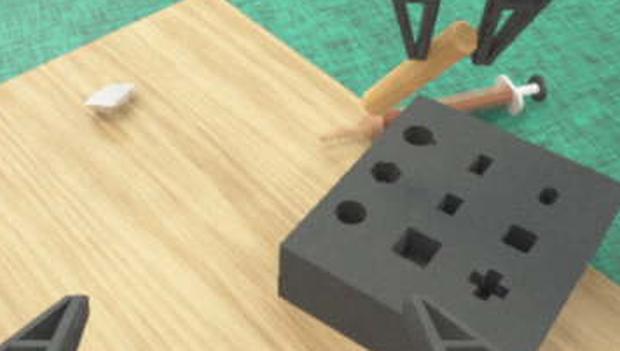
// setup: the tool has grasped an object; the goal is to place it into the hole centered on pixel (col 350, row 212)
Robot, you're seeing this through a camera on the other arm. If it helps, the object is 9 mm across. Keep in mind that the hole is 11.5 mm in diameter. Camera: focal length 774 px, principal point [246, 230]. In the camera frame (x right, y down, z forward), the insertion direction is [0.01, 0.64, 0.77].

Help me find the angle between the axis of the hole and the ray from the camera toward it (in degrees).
41.5 degrees
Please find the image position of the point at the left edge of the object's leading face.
[363, 101]
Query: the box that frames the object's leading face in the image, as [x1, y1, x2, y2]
[363, 94, 381, 114]
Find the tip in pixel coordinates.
[372, 104]
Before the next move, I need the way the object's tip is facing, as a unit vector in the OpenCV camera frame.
[-0.34, 0.22, 0.91]
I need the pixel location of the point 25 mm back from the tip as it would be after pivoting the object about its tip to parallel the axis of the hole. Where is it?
[382, 40]
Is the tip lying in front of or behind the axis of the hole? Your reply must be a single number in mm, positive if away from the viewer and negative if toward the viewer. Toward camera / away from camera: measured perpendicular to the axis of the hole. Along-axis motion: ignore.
9.9
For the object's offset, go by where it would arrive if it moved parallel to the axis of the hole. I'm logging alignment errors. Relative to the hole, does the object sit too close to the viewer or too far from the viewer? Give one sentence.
It sits too far from the viewer.
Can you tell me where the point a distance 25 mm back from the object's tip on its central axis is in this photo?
[414, 73]
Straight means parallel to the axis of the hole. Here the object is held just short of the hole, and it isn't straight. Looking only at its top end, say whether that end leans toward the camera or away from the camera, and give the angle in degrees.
Toward the camera, 22.0°
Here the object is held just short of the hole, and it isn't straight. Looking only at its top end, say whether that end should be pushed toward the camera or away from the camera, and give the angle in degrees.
Away from the camera, 22.0°
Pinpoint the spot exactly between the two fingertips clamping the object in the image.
[448, 56]
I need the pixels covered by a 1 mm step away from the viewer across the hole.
2.1
